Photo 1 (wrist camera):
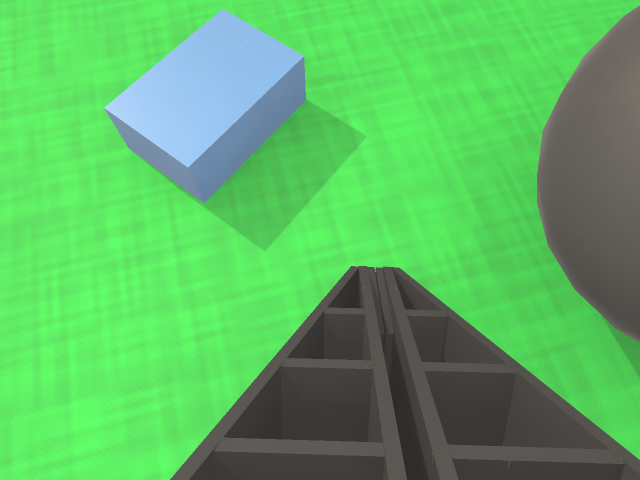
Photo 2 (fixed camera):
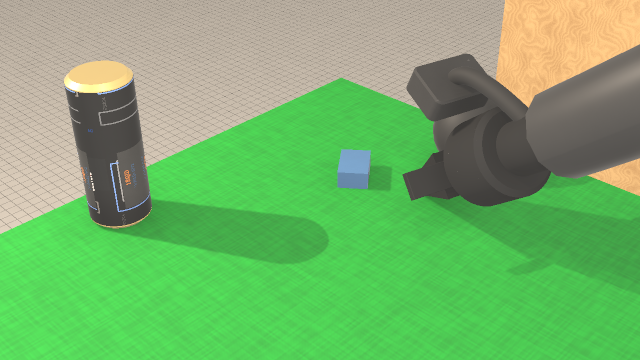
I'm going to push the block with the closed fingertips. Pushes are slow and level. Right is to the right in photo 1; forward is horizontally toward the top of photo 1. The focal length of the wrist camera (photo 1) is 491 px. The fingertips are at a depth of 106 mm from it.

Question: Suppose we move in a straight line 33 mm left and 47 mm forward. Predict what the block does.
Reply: It slides along with almost no turn.
